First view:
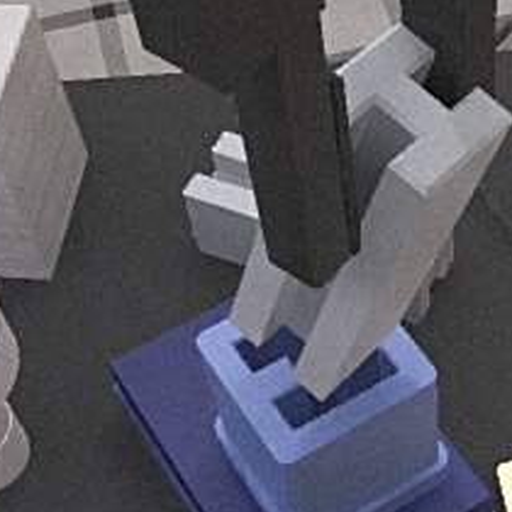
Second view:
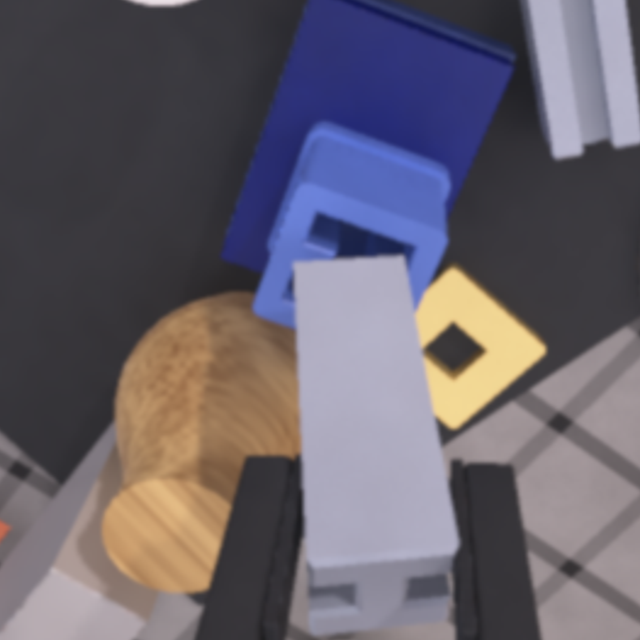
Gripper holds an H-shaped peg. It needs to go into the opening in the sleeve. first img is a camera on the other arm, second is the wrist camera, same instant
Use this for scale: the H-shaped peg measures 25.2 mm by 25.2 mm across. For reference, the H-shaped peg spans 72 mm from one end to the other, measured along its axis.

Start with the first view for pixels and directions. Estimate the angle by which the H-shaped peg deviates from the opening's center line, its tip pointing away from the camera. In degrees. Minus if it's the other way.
7
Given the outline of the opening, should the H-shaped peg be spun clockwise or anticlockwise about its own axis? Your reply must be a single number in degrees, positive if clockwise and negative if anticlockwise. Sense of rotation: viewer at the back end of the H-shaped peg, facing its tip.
20
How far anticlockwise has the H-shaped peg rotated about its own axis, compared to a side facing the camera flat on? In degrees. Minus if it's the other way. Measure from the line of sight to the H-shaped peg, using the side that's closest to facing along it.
-19
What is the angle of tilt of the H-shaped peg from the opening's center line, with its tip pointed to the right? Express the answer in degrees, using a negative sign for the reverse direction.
-18
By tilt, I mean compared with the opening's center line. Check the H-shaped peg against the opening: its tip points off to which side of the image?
Left
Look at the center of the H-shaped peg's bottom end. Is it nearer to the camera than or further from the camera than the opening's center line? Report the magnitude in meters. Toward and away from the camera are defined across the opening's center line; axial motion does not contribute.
0.0005 m further
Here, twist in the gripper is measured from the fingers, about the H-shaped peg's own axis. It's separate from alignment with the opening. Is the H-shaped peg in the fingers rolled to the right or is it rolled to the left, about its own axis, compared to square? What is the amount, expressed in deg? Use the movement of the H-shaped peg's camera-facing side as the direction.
1 degree left
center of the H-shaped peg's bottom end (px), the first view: [312, 327]
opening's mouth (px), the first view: [315, 356]
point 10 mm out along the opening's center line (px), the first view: [310, 330]
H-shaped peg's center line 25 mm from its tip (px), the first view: [342, 262]
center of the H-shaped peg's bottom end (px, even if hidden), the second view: [348, 294]
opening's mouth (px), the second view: [348, 274]
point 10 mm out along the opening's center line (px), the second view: [345, 294]
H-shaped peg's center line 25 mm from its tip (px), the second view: [357, 378]
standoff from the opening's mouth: 0.0102 m
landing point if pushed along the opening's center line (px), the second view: [351, 274]
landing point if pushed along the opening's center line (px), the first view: [317, 354]
